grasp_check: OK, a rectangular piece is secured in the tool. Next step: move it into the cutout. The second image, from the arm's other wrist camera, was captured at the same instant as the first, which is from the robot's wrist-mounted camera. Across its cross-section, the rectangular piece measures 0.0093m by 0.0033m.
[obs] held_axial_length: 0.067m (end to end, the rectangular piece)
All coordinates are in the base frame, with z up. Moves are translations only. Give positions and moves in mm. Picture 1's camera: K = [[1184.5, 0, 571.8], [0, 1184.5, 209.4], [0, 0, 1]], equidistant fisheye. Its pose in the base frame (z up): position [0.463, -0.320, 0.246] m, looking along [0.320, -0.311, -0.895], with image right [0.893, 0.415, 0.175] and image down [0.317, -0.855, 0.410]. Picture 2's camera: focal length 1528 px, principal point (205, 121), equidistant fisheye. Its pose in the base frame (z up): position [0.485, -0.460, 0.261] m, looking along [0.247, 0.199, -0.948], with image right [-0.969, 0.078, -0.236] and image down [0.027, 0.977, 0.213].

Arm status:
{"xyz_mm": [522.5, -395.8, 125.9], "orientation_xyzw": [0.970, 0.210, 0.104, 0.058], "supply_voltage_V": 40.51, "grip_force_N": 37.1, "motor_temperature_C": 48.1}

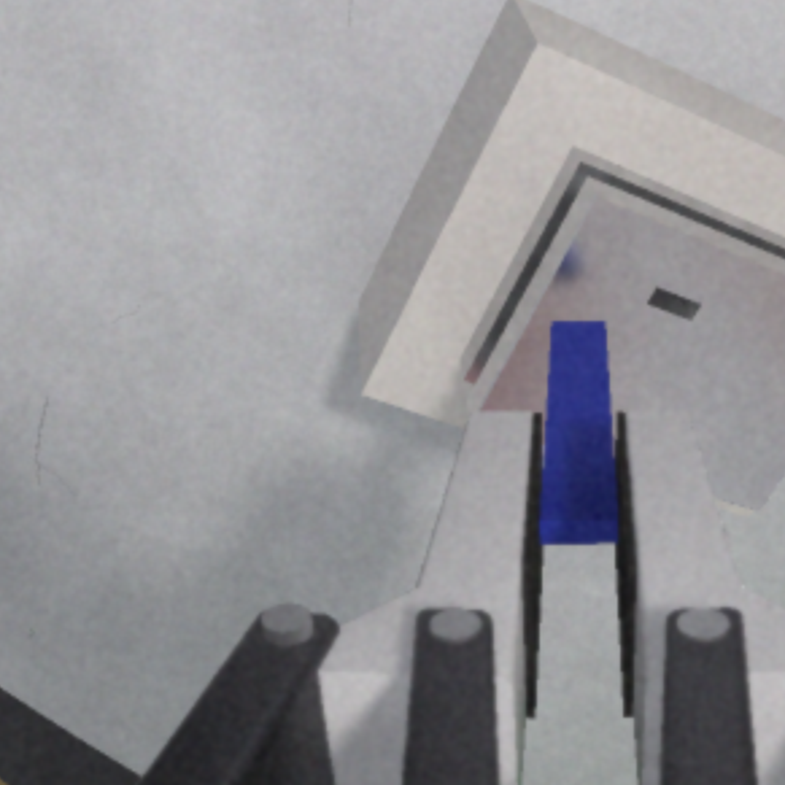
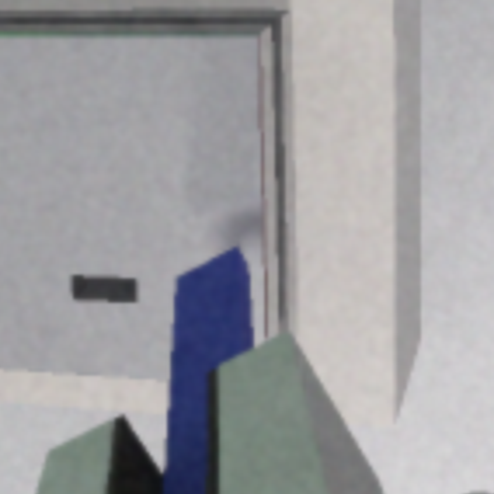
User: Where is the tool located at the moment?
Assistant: [522.5, -395.8, 125.9]
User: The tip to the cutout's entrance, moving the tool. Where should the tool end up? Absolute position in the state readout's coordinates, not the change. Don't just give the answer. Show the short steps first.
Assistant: Now at [522.5, -395.8, 125.9]
Move by [19.0, 6.0, -10.5]
x: 522.5 + 19.0 = 541.5
y: -395.8 + 6.0 = -389.8
z: 125.9 - 10.5 = 115.4
Final answer: [541.5, -389.8, 115.4]
